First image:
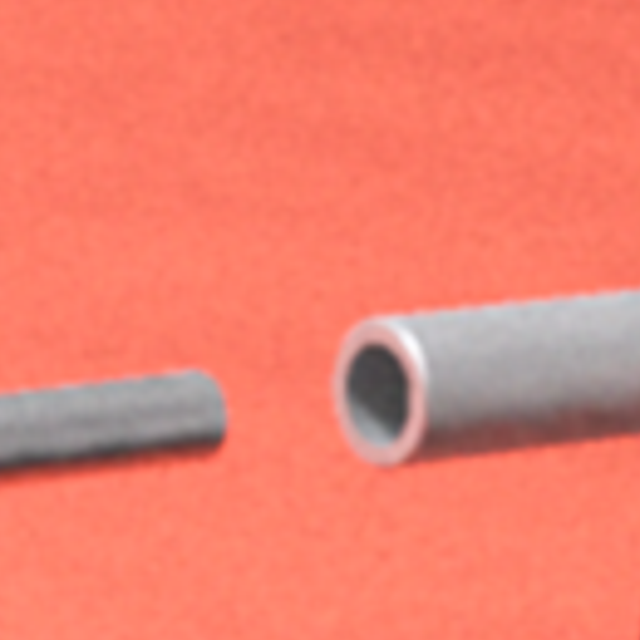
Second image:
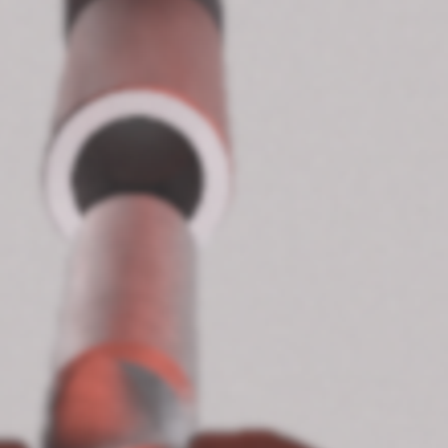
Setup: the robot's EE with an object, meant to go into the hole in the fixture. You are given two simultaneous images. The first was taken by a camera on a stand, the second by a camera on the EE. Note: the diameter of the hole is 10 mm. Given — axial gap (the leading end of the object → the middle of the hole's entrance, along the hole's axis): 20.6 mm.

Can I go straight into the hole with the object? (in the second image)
Yes. It's lined up and straight, so slide it straight in.
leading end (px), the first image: (207, 414)
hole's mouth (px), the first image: (378, 394)
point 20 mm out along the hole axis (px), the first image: (212, 414)
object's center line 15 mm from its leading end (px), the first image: (77, 431)
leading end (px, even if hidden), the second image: (133, 254)
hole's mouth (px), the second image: (137, 180)
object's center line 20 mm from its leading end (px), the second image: (126, 342)
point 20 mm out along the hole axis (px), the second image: (133, 251)
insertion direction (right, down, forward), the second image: [-0.03, -0.16, 0.99]
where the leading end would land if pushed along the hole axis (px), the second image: (138, 181)
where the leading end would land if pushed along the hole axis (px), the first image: (377, 394)
